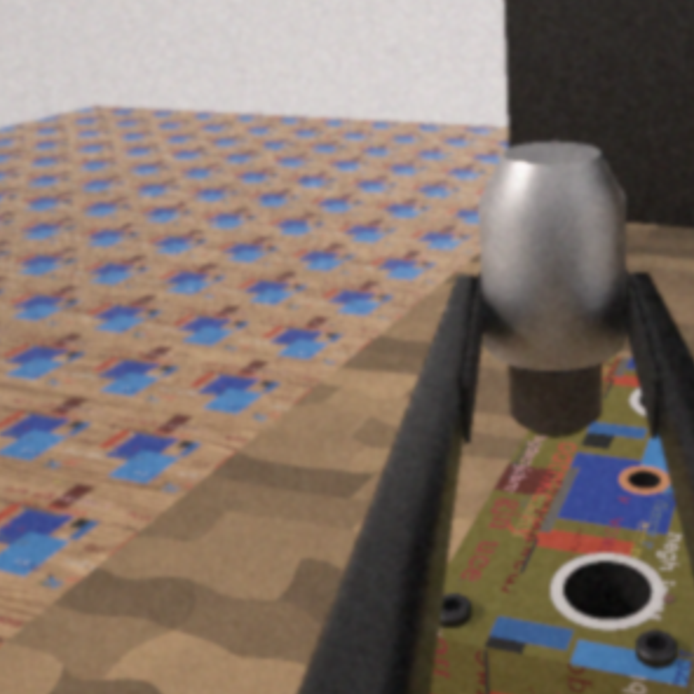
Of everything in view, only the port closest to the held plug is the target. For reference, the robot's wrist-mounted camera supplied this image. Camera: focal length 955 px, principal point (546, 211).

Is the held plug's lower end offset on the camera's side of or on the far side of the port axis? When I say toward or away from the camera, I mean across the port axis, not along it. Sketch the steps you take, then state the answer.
Tip at (556, 421), port at (607, 589)
Gap along the axis ≈ 34.3 mm
Pushed straight in, it lands at (559, 604)
Its miss has a component of 15.4 px towards the camera
Scale that way ≈ 3.99 px/mm
Offset = 15.4 / 3.99 = 3.9 mm
=> Camera's side
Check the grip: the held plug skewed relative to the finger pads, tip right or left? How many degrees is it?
0°
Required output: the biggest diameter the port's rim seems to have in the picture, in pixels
90 px
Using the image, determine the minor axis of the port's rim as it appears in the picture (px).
60 px
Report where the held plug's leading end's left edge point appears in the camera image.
(523, 421)
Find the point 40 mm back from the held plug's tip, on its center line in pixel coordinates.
(551, 174)
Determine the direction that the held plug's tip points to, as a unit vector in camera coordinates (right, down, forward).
[0.02, 0.96, 0.29]
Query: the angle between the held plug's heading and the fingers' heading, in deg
90°
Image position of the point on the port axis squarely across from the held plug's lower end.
(607, 409)
